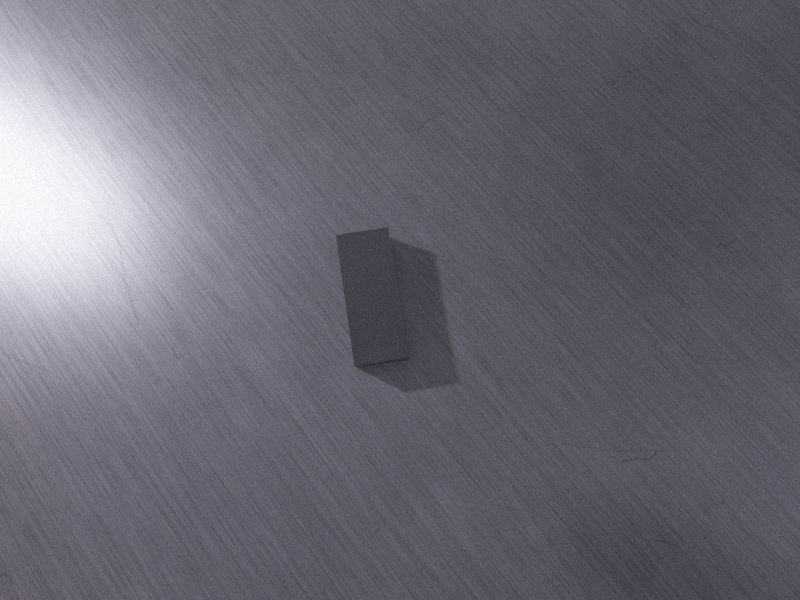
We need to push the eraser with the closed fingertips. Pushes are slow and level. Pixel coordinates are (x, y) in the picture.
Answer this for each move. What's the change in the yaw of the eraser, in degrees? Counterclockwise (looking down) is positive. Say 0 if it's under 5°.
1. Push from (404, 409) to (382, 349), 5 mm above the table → 0
